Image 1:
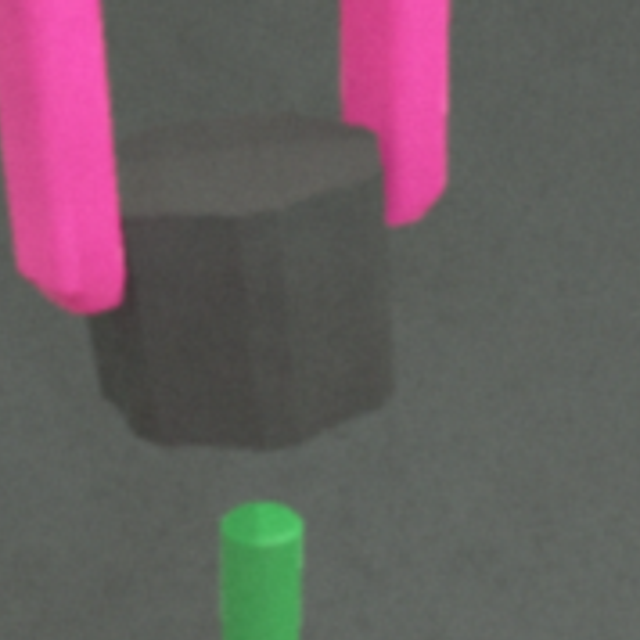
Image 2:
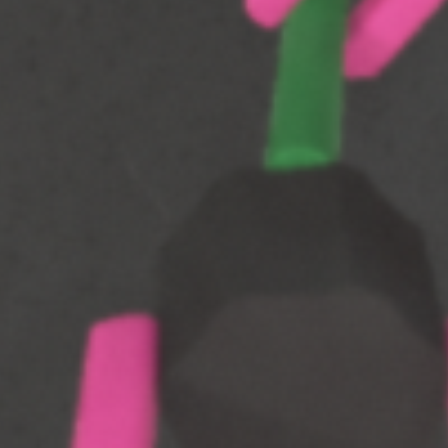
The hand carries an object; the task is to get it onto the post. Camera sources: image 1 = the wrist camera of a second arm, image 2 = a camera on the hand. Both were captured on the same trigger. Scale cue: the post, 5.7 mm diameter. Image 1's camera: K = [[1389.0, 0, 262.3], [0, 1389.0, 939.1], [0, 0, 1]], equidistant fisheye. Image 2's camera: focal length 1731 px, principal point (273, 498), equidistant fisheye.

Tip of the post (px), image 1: (261, 520)
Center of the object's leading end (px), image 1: (250, 379)
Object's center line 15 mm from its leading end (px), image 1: (226, 171)
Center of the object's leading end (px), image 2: (292, 272)
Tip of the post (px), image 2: (300, 181)
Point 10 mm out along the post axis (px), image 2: (293, 253)
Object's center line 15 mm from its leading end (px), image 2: (307, 401)
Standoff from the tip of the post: 10 mm
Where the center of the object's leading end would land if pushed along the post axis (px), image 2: (299, 198)
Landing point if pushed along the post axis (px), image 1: (250, 511)
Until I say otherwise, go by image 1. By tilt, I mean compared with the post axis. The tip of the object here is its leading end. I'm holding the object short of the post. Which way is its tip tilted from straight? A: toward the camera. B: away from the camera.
B
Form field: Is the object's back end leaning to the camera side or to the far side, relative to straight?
The back end leans 4° to the camera side.
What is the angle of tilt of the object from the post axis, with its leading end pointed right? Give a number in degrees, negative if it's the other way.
6
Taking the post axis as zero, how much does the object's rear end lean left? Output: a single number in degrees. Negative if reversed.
6
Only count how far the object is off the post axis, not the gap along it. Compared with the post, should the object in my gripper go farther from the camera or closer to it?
It should go closer to the camera.
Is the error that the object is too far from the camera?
Yes
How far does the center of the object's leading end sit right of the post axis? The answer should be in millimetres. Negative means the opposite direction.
-1
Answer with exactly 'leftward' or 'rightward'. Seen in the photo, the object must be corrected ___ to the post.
rightward
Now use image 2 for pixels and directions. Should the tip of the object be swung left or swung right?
It should be swung right.
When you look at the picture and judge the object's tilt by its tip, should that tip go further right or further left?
The tip should go further right.
